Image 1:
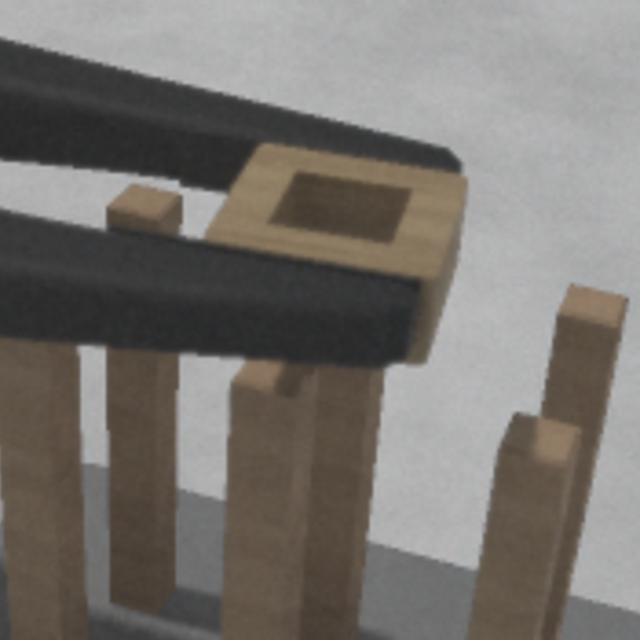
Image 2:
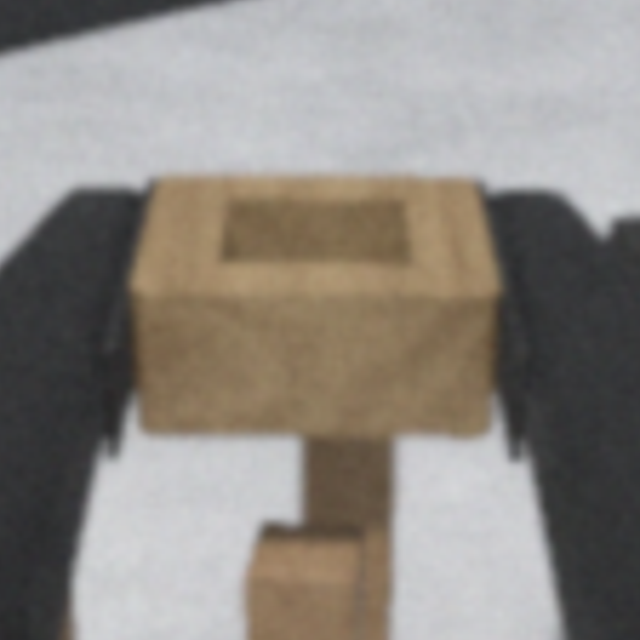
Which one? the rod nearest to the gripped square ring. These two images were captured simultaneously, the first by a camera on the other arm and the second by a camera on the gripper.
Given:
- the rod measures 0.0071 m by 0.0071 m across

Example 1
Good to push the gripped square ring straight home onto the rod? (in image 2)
Not yet. Twist the gripped square ring 7° clockwise, as seen from its top. Move the gripped square ring 5.5 mm nearer to the camera. Then guide it straight on.
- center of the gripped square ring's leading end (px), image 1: (334, 292)
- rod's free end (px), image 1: (275, 369)
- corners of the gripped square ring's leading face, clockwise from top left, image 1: (256, 224), (459, 258), (425, 370), (197, 329)
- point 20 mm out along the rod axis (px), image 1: (286, 192)
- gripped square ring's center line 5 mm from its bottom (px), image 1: (338, 247)
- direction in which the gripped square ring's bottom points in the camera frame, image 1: [-0.08, 0.86, 0.51]
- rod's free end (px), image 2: (306, 546)
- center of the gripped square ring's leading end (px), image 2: (315, 365)
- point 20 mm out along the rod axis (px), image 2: (308, 258)
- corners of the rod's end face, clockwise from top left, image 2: (265, 520), (358, 526), (349, 574), (251, 567)
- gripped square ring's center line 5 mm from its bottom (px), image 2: (315, 294)
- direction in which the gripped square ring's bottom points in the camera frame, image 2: [-0.01, 0.93, 0.37]
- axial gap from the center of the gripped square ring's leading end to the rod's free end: 10.4 mm
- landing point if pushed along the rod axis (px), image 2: (313, 505)
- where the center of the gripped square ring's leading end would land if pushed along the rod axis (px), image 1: (327, 381)
